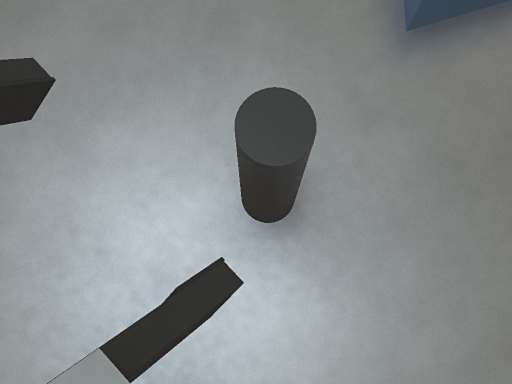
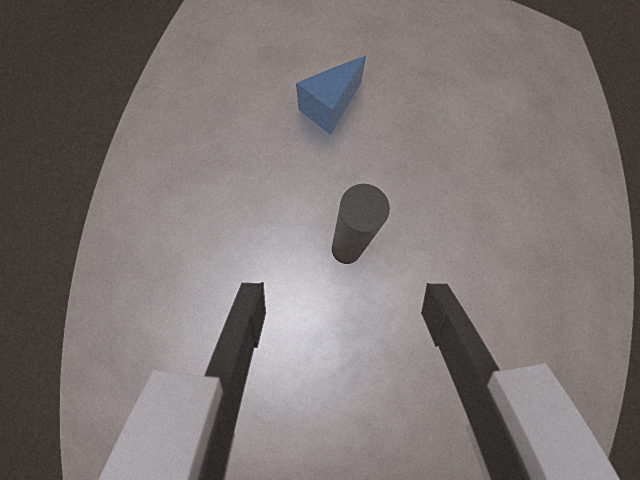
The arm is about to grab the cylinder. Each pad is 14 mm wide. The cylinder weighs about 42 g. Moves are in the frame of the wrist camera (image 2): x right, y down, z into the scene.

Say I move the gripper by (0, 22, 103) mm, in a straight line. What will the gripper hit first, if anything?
Nothing

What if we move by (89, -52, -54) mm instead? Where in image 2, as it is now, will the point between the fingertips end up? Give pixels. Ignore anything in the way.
(632, 145)

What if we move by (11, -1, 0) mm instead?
(375, 295)

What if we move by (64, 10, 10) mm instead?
(484, 312)

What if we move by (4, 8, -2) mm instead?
(356, 319)

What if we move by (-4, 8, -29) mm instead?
(339, 345)

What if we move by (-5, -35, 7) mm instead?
(331, 206)

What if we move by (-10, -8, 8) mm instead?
(319, 275)

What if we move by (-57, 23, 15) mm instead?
(214, 340)
